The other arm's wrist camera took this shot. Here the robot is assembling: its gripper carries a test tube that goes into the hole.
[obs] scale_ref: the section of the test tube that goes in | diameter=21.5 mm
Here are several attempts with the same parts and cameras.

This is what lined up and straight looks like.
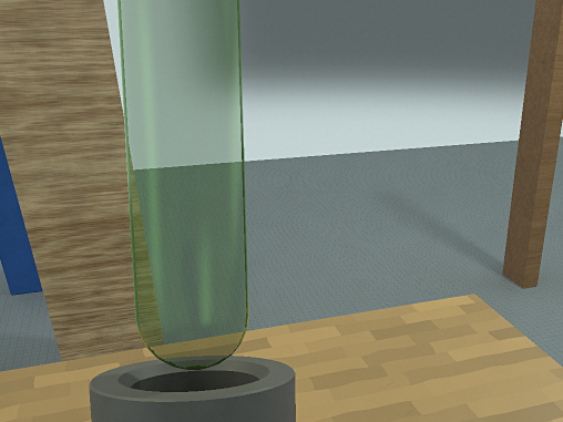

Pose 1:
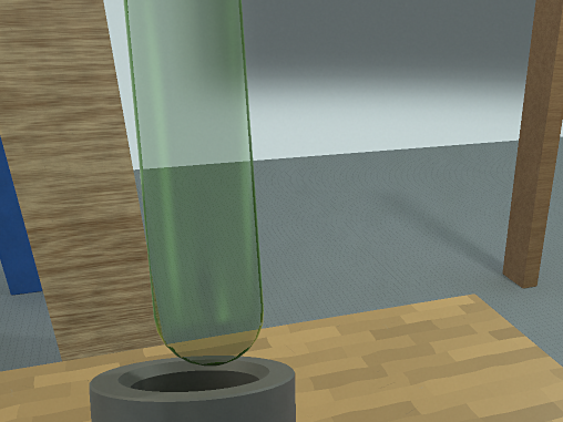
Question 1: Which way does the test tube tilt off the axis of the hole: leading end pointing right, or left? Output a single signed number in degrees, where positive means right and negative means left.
2
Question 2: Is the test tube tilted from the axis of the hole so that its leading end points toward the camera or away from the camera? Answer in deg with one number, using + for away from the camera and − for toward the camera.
-2
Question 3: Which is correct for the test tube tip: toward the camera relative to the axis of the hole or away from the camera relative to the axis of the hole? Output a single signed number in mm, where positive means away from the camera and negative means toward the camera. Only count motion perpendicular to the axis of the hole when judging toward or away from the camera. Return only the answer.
1.4
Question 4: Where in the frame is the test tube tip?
(214, 364)
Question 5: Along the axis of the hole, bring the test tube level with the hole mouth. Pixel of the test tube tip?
(214, 371)
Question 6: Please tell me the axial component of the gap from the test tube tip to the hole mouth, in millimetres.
1.5 mm

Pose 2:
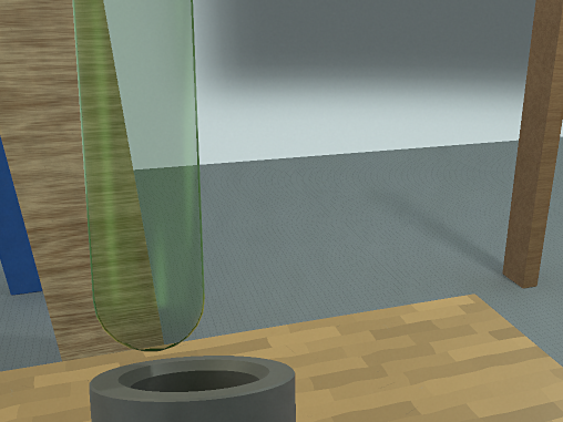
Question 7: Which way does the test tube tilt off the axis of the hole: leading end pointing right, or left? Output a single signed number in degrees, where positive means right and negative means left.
0
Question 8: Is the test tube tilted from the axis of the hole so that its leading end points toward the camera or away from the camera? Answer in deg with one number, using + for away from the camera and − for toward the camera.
0
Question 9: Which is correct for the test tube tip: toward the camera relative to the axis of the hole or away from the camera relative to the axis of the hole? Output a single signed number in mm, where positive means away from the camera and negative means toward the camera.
7.1
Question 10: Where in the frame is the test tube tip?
(153, 350)
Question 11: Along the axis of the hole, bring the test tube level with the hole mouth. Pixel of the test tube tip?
(154, 369)
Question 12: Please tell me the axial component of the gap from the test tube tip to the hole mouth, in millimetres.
4.1 mm

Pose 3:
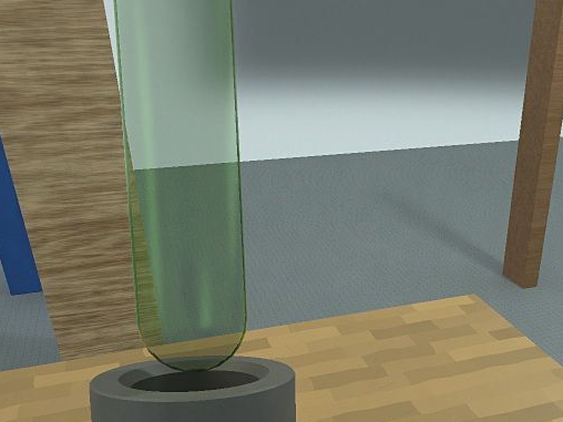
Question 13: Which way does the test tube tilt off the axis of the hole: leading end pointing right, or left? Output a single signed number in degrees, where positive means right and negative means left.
1
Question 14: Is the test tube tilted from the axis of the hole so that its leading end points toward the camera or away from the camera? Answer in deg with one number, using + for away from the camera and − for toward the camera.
-1
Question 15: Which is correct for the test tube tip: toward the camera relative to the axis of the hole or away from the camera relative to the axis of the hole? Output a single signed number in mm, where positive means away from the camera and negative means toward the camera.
2.3
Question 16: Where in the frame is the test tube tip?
(196, 370)
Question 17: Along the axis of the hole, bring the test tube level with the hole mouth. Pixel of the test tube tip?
(196, 371)
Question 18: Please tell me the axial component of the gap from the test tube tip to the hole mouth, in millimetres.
0.2 mm

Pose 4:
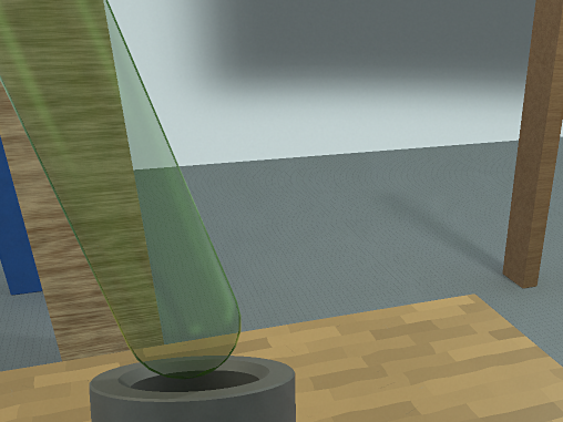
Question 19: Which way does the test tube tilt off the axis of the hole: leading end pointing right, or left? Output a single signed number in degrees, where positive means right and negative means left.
21
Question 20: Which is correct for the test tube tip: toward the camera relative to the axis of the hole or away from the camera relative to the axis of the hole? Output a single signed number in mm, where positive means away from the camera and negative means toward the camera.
-5.9
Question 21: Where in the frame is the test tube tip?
(206, 372)
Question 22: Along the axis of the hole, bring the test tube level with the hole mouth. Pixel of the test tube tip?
(206, 379)
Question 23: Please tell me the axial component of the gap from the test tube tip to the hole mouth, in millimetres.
1.5 mm

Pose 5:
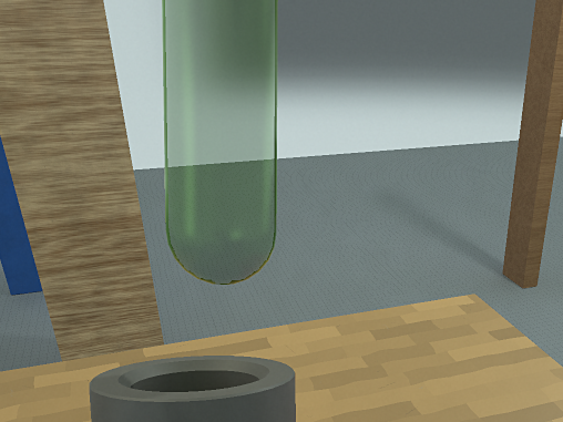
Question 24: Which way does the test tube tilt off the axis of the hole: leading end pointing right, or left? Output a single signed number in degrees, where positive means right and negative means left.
-2
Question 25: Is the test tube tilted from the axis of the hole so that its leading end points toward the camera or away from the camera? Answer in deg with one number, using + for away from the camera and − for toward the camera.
-2
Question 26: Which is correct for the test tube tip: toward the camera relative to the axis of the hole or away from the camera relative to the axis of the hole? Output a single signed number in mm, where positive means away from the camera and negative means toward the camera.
1.9
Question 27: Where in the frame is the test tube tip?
(222, 283)
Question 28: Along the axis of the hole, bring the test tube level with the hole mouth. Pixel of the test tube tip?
(225, 370)
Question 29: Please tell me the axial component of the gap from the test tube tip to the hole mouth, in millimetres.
17.9 mm

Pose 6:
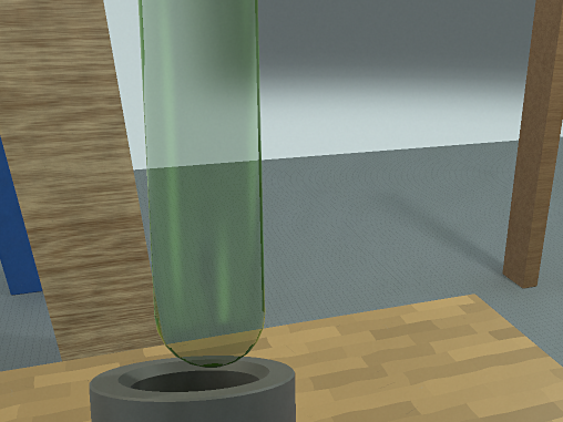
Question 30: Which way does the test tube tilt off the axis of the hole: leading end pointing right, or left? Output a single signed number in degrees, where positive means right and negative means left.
0
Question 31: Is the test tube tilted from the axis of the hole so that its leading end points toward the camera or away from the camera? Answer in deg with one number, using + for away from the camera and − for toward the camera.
0
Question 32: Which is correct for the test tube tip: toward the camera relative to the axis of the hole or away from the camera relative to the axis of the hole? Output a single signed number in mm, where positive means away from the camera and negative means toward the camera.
1.1
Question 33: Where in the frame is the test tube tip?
(212, 365)
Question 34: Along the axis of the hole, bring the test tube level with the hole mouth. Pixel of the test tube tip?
(213, 371)
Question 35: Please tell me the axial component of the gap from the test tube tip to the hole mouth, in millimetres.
1.3 mm
